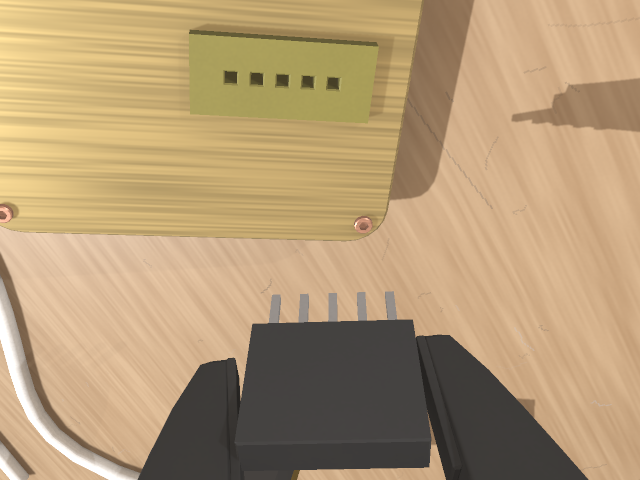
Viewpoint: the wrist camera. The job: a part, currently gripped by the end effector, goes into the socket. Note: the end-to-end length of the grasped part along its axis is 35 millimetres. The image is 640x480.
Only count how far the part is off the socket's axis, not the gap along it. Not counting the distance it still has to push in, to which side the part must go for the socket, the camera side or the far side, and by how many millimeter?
To the camera side, 29.0 mm.
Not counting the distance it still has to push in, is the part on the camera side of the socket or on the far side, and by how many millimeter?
On the far side, 29.0 mm.
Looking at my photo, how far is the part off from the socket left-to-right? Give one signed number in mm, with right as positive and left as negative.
+2.9 mm
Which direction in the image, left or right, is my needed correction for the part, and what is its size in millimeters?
Left, 2.9 mm
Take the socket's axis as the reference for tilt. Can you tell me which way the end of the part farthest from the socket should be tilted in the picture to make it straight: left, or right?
Right
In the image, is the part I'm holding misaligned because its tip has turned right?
Yes
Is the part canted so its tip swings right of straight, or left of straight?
Right
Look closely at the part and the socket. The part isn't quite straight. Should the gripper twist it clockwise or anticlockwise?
clockwise
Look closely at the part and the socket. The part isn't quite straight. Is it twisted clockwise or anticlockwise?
anticlockwise
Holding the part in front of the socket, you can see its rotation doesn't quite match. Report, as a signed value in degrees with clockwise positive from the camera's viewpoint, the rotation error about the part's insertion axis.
-8 degrees
